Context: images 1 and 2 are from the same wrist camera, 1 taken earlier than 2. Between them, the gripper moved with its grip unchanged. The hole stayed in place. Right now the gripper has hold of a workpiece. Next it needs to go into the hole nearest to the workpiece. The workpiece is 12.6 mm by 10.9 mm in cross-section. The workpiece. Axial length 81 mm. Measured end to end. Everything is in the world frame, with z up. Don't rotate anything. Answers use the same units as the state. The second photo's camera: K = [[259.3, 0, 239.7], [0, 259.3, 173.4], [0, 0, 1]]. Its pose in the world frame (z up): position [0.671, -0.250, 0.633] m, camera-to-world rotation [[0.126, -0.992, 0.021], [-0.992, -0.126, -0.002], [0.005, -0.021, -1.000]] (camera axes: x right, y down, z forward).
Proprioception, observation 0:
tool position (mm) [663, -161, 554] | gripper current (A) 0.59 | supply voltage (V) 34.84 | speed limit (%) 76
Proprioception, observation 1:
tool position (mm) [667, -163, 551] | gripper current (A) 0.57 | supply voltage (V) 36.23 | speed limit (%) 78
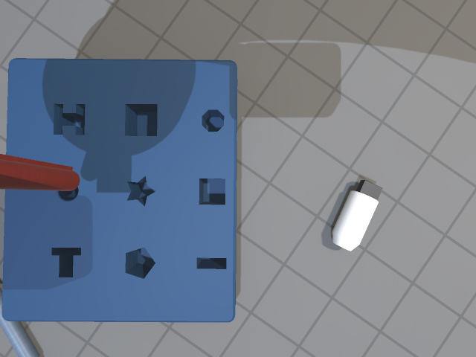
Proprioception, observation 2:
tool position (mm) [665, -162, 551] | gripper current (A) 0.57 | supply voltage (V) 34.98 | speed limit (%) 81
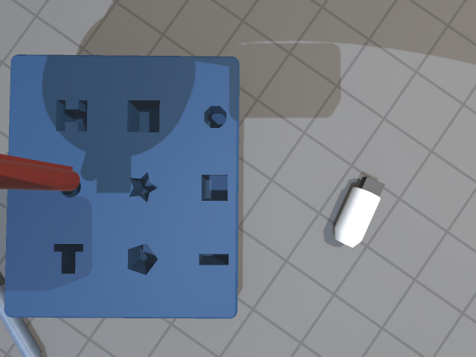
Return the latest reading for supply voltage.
34.98 V

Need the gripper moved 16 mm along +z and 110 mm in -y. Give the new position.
[665, -272, 567]

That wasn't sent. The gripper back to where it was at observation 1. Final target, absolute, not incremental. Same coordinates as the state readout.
[667, -163, 551]
